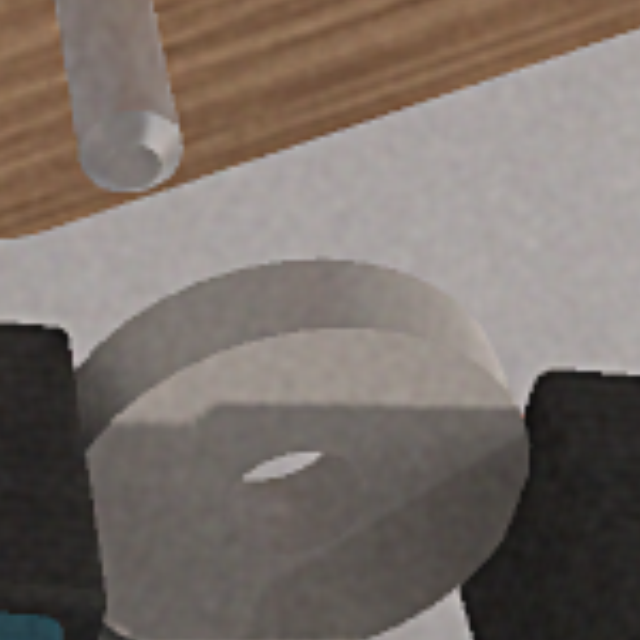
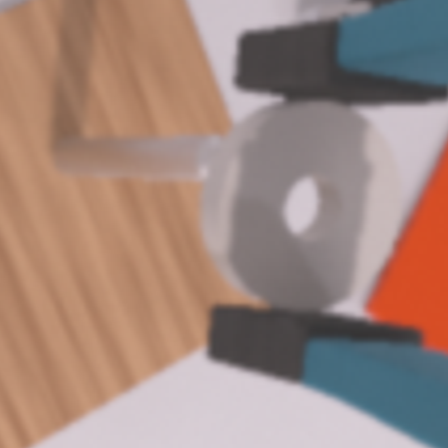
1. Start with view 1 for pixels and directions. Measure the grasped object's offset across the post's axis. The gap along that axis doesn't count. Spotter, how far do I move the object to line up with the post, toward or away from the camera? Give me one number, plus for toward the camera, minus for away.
+3 mm
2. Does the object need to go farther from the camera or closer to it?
Closer to the camera, by 3 mm.
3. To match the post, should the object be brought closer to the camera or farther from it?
Closer
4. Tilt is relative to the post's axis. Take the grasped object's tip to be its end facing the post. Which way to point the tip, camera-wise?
Away from the camera.
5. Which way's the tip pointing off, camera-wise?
Toward the camera.
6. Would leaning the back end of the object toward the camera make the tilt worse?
No
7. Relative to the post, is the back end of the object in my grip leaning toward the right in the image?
Yes
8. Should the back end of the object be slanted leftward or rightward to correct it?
It should be slanted leftward.
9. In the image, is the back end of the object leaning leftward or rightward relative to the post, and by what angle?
Rightward, 4.5°
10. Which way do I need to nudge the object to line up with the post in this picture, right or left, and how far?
Left, 5 mm
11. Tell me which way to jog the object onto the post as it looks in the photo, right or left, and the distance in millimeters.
Left, 5 millimeters
